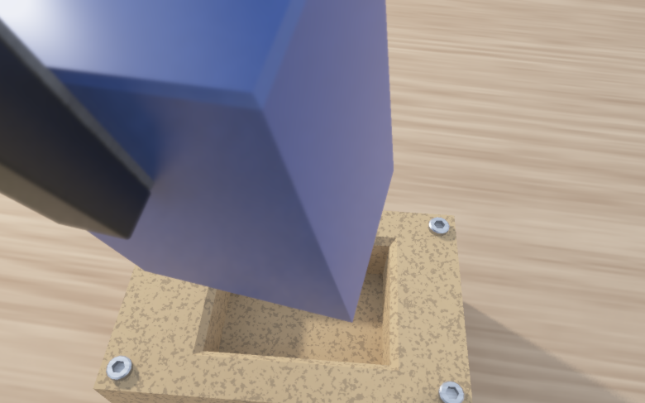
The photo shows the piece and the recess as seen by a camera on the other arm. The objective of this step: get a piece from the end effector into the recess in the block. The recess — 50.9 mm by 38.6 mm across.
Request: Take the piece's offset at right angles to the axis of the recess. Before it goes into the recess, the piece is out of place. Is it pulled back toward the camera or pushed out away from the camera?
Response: Pulled back
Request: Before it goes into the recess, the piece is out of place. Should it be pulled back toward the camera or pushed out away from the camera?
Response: Pushed out
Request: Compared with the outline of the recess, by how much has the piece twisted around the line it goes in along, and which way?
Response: Clockwise, 13°.
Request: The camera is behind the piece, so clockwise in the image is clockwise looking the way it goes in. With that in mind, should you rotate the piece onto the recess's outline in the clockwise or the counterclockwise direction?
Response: Rotate it in the counterclockwise direction.
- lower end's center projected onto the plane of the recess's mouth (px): (280, 297)
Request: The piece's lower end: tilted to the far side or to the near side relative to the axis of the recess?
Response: far side
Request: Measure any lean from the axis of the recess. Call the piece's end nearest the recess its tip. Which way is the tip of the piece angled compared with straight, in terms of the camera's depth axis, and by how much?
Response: Away from the camera, 9°
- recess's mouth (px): (302, 291)
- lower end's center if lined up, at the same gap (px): (299, 215)
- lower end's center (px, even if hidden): (270, 222)
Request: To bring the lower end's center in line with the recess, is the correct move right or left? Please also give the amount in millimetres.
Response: right, 6.7 mm
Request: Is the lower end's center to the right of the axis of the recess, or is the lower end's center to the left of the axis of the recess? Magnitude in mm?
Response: left, 6.7 mm
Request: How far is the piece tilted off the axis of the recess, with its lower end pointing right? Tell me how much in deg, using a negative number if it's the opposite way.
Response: 11
